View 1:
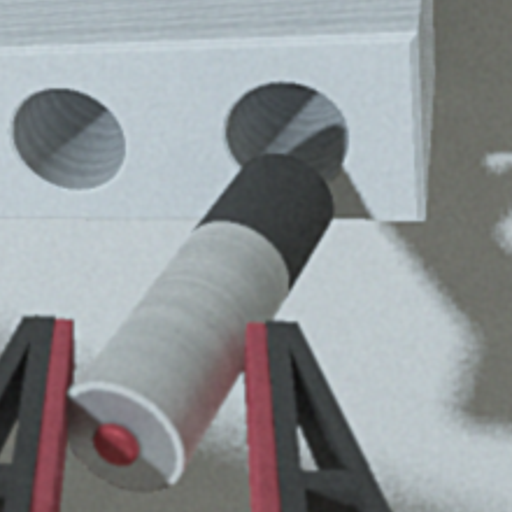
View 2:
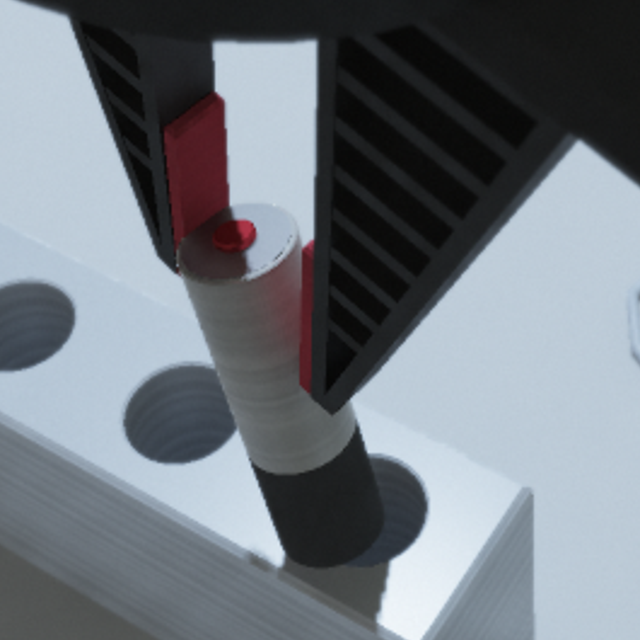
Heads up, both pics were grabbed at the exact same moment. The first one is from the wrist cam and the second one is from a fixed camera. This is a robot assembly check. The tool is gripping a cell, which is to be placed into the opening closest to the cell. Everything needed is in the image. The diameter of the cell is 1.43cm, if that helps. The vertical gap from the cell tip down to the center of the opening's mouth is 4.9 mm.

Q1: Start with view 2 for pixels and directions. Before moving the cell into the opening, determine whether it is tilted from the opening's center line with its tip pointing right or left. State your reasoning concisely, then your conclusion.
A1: Tip at (332, 525)
50 mm back along its center line: (236, 240)
If it were straight, that would be at (292, 283)
The difference has a component of 50.5 px left
At about 9.0 px/mm, that's 50.5 / 9.0 = 5.6 mm
Its back end leans asin(5.6 / 50) = 6° that way, so its tip points right
So: right
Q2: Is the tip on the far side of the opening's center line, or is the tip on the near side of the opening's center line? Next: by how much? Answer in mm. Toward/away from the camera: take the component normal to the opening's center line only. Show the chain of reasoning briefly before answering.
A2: View 2: tip at (332, 525), opening at (364, 508)
View 1: tip at (284, 198), opening at (286, 138)
Let g be the gap along the axis, d the offset away from view 2's camera, and s the offset to the right in view 2
s ≈ -4.6 mm
In view 2 it looks -1.4 mm out along the axis: 0.53 g + 0.85 d + 0.02 s = -1.4
In view 1 it looks 7.9 mm out along the axis: 0.52 g - 0.42 d - 0.74 s = 7.9
Solving: g = 4.9 mm, d = -4.6 mm
So: near side, 4.6 mm
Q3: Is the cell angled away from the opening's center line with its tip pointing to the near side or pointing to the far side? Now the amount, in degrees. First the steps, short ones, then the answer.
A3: If it were straight, the cell would be seen about 32° from end-on
It's seen about 42° from end-on
Its back end leans 42 - 32 = 10° to the far side, so its tip points to the near side
So: near side, 10°
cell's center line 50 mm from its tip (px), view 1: (118, 440)
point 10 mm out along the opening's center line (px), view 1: (276, 178)
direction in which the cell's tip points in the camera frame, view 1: [0.41, -0.47, 0.78]
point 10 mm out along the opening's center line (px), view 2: (359, 467)
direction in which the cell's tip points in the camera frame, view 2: [0.15, 0.81, 0.57]
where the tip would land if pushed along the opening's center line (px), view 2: (335, 545)
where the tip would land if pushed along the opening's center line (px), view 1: (289, 179)
